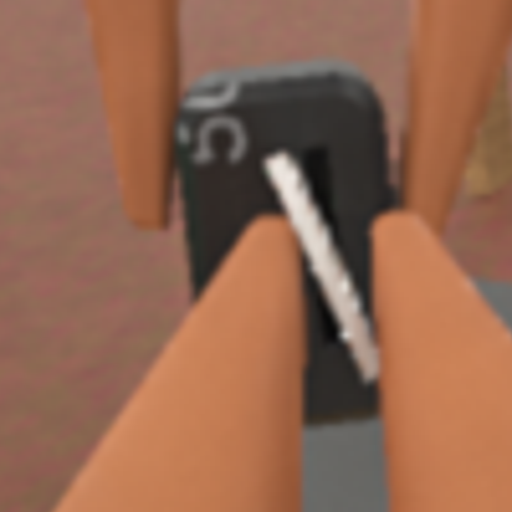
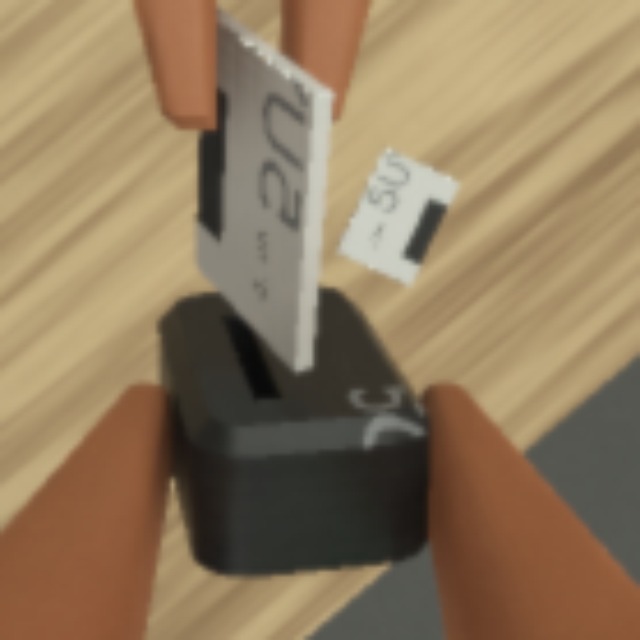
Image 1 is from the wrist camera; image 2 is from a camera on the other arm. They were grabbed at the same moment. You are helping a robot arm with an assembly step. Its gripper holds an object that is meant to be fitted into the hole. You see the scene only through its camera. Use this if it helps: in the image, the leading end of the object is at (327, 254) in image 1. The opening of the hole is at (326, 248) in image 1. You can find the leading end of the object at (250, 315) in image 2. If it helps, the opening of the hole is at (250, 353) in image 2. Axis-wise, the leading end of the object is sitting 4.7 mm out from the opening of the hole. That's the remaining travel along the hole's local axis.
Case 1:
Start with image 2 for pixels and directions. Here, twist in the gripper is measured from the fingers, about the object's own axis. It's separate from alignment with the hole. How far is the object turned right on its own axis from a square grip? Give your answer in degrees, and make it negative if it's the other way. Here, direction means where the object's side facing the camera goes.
23
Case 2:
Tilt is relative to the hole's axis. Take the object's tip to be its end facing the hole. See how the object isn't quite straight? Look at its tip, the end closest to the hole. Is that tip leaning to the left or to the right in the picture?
Left
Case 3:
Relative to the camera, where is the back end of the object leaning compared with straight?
Toward the camera
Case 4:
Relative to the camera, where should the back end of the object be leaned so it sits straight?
Away from the camera
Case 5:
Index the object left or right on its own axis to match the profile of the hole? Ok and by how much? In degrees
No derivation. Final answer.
left, 19°
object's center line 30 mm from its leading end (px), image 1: (325, 266)
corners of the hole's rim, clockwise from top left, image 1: (303, 149), (327, 147), (348, 345), (324, 347)
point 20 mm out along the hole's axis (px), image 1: (333, 291)
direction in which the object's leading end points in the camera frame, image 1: [0.00, 0.05, 1.00]
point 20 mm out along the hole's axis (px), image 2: (247, 182)
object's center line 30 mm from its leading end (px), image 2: (263, 66)
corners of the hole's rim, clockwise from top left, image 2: (222, 315), (246, 314), (282, 397), (255, 399)
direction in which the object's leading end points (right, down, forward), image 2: [-0.06, 0.87, 0.49]
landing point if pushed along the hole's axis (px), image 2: (251, 354)
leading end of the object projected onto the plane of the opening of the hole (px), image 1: (325, 245)
